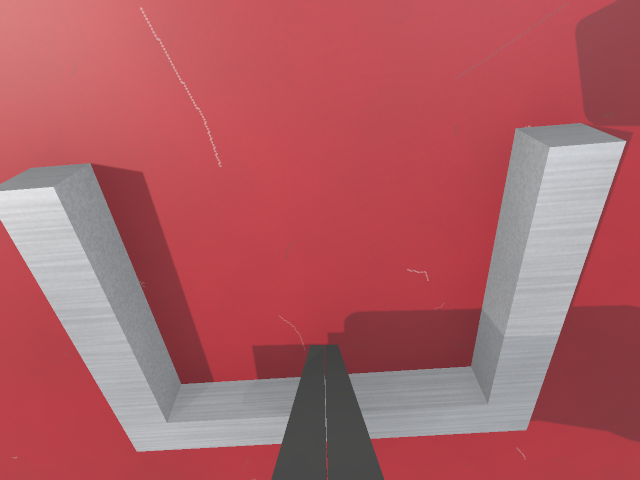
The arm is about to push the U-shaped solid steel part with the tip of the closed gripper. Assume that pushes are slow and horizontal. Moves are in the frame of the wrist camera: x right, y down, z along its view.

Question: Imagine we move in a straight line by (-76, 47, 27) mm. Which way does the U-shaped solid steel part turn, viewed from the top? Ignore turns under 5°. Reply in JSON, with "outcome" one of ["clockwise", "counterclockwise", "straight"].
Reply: {"outcome": "counterclockwise"}
